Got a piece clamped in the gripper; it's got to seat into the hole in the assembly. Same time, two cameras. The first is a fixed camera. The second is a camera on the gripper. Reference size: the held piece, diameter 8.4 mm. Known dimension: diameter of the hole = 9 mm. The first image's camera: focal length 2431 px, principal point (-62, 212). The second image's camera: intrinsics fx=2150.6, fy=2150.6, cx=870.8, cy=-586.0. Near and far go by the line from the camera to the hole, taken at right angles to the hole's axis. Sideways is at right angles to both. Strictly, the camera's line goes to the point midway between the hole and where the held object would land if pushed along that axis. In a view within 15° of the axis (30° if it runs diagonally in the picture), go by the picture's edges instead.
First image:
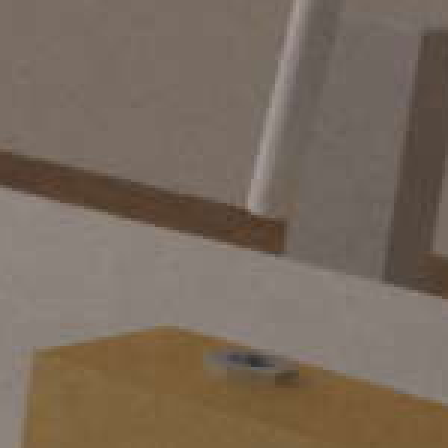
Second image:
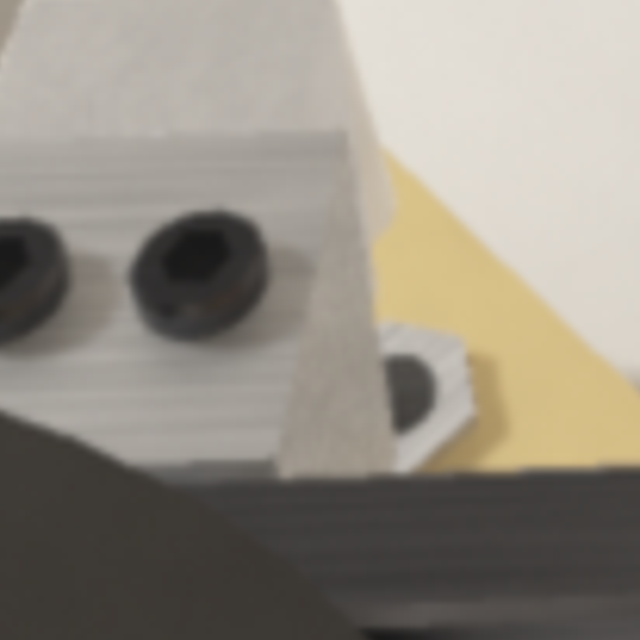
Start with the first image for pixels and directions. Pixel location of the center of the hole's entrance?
(251, 360)
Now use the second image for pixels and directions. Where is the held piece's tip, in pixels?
(350, 208)
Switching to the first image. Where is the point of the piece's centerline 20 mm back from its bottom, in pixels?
(294, 108)
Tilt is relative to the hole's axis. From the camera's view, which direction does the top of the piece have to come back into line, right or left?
Left
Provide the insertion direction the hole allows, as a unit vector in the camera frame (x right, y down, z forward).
[-0.12, 0.97, 0.19]
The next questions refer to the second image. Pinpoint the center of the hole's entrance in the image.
(393, 395)
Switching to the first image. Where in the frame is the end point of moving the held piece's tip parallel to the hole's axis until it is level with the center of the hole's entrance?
(247, 357)
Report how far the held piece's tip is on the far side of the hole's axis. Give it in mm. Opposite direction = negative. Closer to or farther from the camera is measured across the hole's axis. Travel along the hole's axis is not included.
+2.4
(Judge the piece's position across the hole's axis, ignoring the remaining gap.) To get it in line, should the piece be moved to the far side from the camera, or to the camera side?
To the camera side, 2.4 mm.
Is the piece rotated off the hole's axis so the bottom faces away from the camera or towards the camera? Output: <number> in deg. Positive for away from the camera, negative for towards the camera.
+8
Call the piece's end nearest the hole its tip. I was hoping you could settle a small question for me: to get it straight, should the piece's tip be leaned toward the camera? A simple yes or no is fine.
Yes
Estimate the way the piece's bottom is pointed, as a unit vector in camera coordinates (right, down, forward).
[-0.18, 0.93, 0.33]
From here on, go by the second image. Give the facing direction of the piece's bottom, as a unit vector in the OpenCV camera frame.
[-0.02, 0.71, 0.70]
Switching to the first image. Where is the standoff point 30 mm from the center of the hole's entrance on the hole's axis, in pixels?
(275, 201)
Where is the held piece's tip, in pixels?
(269, 211)
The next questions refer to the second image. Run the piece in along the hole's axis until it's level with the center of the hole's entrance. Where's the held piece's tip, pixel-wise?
(395, 372)
